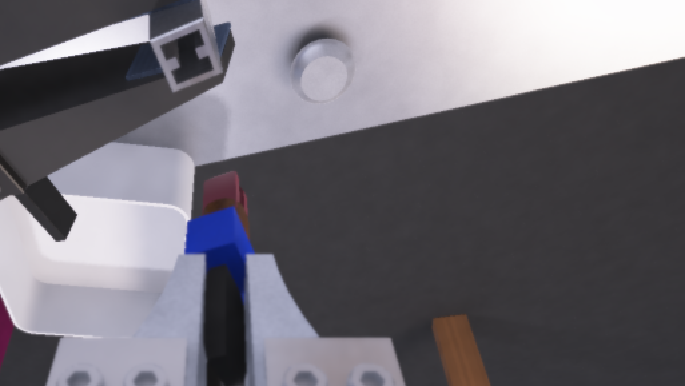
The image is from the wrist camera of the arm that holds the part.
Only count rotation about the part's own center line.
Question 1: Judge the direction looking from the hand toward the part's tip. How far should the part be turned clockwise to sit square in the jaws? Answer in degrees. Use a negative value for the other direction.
21
